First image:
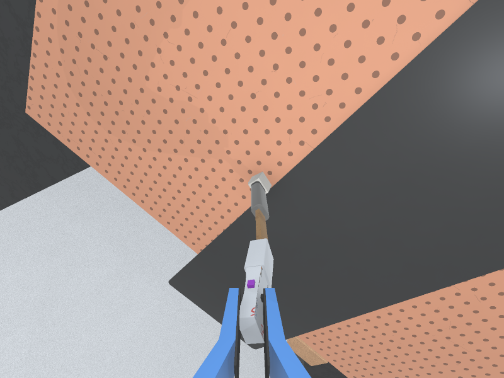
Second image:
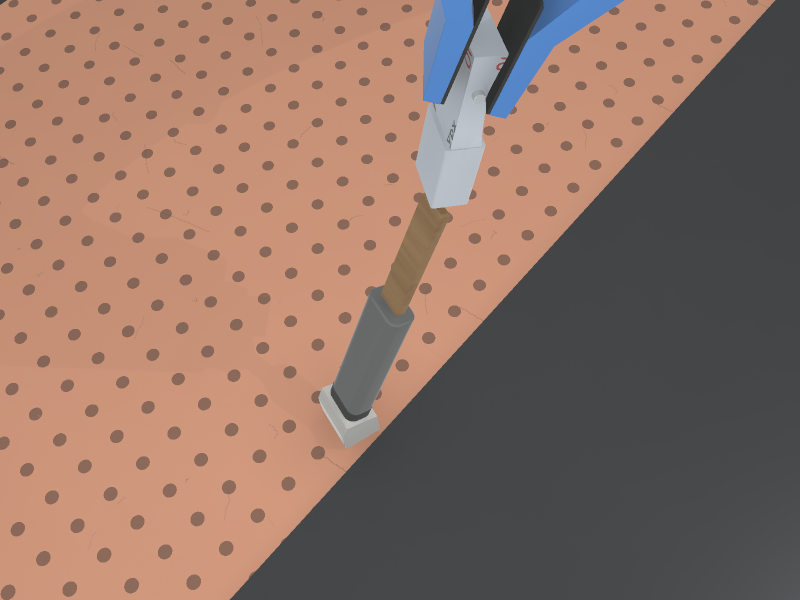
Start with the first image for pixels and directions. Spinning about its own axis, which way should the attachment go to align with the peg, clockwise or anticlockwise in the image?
It should go anticlockwise.
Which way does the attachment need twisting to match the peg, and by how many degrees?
Counterclockwise, 16.8°
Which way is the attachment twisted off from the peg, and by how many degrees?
Clockwise, 16.8°
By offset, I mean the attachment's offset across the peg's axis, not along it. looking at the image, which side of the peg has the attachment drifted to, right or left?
left
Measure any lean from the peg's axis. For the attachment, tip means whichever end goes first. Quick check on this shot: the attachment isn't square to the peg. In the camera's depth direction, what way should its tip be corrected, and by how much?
Away from the camera, 4.4°
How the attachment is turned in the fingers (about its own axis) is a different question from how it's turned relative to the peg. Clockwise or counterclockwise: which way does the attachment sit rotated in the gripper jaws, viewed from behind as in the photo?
Counterclockwise
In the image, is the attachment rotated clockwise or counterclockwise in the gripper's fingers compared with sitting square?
counterclockwise
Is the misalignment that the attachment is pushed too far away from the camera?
No
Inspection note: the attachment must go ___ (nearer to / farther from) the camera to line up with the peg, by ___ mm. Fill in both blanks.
Farther from, 1.3 mm
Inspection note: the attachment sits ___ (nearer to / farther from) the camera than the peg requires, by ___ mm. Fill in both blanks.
Nearer to, 1.3 mm
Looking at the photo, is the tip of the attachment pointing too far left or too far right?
It's pointing too far right.
